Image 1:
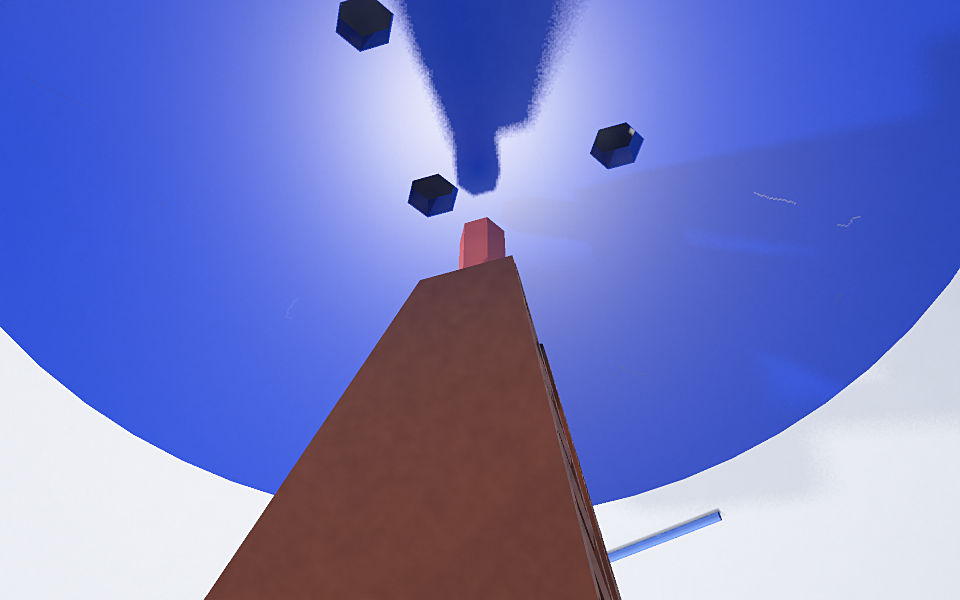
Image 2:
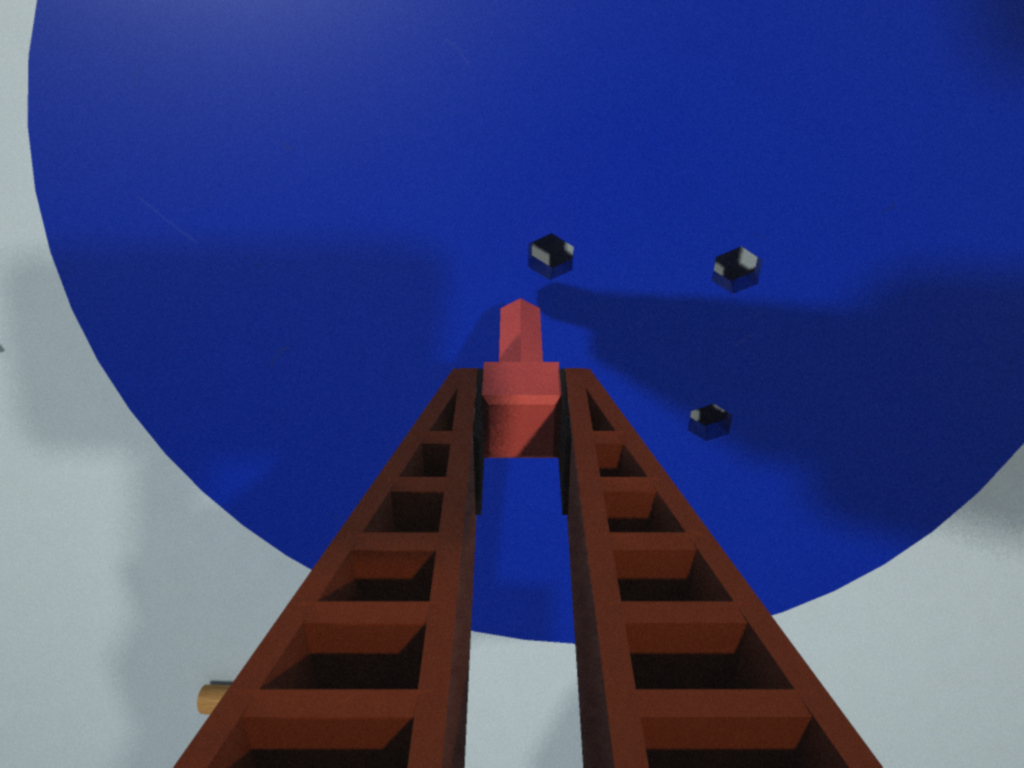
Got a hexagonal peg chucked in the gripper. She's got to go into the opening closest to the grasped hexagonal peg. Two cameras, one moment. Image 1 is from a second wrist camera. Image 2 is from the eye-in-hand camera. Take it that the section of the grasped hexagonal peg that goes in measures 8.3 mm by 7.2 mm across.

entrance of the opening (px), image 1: (432, 195)
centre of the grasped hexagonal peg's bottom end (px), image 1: (481, 237)
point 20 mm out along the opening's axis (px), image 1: (432, 262)
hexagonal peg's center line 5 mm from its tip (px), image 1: (482, 251)
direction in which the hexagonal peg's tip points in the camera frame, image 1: [0.00, -0.55, 0.84]
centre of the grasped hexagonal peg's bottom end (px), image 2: (520, 318)
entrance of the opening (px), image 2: (550, 257)
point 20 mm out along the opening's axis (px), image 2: (538, 306)
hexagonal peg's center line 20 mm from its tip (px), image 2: (520, 377)
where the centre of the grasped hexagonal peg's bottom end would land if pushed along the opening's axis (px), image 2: (527, 292)
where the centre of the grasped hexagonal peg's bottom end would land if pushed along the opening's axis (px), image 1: (479, 203)

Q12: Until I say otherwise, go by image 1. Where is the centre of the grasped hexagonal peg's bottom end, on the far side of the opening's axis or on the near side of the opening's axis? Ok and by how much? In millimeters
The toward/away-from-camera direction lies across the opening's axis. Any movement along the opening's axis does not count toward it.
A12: 2 mm to the far side

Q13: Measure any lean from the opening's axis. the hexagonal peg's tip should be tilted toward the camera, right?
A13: yes

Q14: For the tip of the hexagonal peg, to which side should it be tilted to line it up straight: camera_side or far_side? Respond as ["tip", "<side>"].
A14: ["tip", "camera_side"]

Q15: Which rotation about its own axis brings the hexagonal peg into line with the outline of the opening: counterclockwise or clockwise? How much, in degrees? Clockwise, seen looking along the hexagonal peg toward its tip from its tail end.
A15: 1° clockwise
